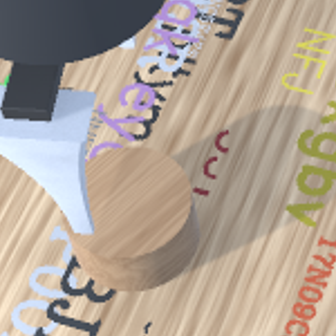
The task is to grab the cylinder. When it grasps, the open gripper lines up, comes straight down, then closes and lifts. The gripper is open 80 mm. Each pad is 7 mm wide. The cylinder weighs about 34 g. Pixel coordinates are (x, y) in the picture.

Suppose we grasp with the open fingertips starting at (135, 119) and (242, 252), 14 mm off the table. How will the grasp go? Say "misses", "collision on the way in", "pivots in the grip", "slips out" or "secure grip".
slips out
